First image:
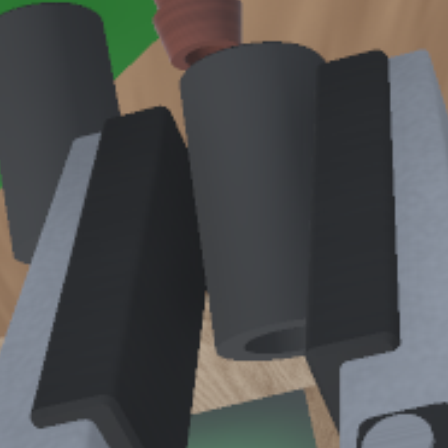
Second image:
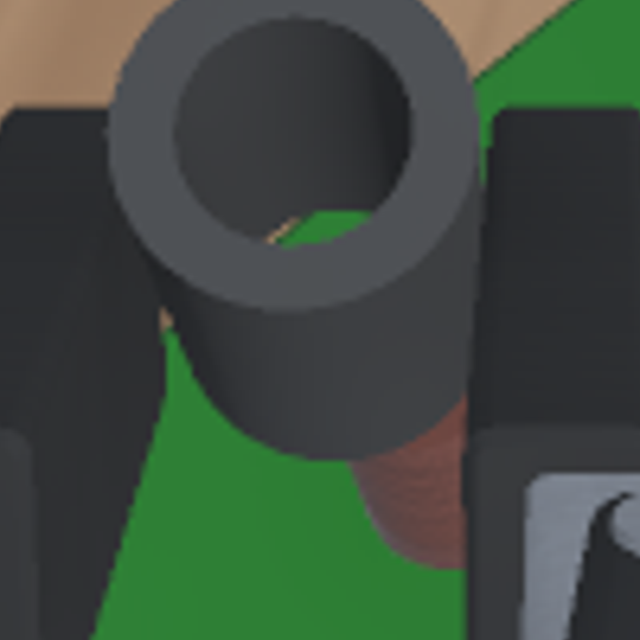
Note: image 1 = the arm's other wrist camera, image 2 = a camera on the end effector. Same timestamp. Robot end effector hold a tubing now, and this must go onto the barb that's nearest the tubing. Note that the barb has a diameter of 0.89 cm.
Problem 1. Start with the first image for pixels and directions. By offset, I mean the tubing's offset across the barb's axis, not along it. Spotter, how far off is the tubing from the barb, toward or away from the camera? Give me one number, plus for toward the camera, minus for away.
-2 mm

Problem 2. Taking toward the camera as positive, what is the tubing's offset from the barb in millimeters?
-2 mm

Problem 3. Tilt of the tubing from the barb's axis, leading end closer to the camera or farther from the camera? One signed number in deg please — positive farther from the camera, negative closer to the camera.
2

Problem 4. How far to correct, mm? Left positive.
4 mm

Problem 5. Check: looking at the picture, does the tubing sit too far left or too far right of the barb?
Too far right
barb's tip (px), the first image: [206, 55]
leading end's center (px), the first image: [252, 73]
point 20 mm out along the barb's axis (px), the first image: [247, 252]
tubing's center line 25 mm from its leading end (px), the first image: [291, 321]
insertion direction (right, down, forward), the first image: [-0.22, -0.93, 0.29]
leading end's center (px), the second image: [337, 307]
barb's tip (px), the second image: [416, 376]
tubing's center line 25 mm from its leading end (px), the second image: [296, 143]
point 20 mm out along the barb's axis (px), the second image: [372, 236]
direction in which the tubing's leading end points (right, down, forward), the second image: [0.00, 0.33, 0.94]
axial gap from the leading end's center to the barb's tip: 2 mm
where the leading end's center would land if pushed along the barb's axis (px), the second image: [342, 321]
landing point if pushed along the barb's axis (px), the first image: [248, 54]
